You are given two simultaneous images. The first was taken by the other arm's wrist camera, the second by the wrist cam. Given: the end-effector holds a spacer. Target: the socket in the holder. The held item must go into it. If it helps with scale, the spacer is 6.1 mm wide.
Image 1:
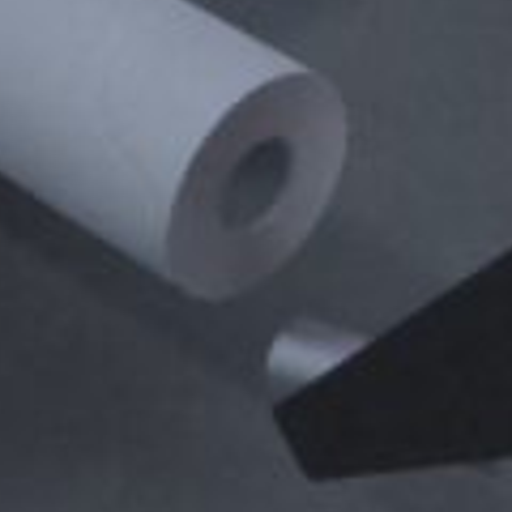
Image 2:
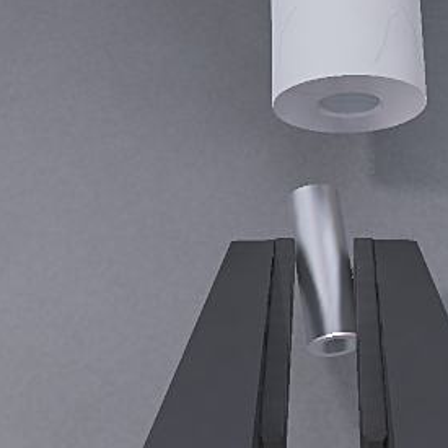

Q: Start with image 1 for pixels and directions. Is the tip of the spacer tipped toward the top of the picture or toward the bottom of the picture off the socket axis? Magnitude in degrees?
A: 12° down

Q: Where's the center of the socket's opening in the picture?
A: (258, 187)

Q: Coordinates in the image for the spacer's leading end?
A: (294, 360)

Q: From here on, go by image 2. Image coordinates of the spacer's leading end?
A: (312, 197)

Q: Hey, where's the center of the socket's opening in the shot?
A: (349, 105)

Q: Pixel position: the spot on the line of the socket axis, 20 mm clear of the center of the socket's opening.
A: (356, 281)

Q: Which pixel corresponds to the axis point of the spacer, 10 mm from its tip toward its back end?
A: (325, 276)

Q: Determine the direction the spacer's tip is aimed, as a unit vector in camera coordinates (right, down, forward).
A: [-0.16, -0.79, 0.59]

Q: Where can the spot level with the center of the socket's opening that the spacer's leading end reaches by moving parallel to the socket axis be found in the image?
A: (311, 131)

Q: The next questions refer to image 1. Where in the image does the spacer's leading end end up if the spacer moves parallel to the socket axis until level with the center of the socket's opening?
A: (207, 305)
